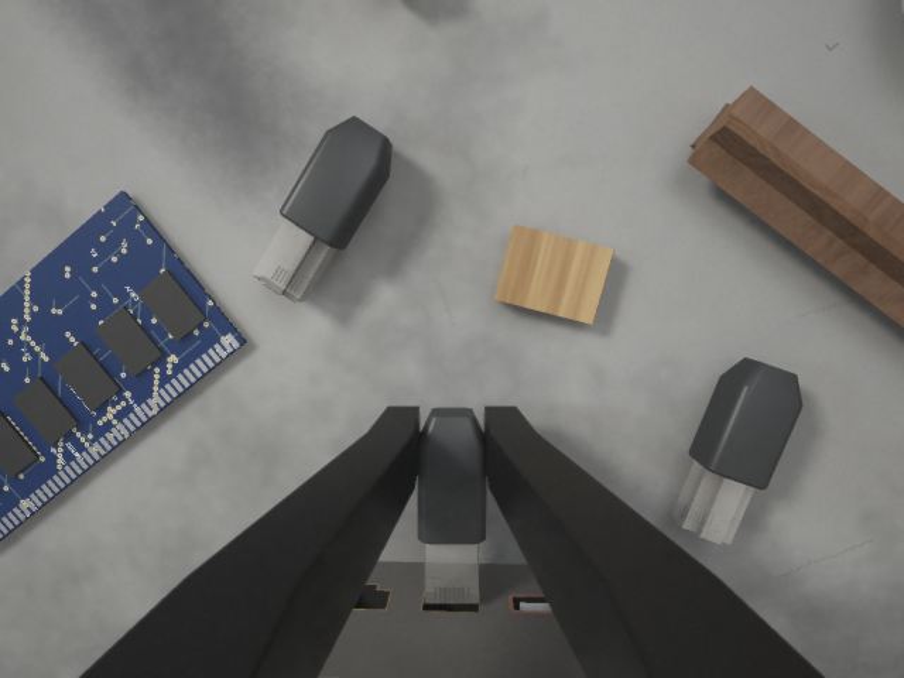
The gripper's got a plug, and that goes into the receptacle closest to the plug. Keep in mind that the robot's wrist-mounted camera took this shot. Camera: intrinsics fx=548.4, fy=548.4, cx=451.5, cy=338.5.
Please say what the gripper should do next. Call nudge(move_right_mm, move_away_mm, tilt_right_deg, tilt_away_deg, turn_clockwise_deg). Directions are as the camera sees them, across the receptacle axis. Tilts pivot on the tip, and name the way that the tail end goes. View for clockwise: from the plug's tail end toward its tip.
nudge(-0.1, -0.2, 0, 0, 2)
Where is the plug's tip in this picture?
[451, 595]
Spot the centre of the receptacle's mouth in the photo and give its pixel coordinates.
[451, 601]
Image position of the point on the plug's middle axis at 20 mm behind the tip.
[451, 508]
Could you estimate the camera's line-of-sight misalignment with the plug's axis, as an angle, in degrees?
58°
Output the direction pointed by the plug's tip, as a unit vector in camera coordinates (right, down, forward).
[0.00, 0.99, 0.11]
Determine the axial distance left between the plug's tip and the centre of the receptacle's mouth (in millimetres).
1.3 mm
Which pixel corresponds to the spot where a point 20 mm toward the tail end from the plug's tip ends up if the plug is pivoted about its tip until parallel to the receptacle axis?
[451, 508]
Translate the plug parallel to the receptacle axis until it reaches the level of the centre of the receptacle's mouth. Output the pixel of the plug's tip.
[451, 601]
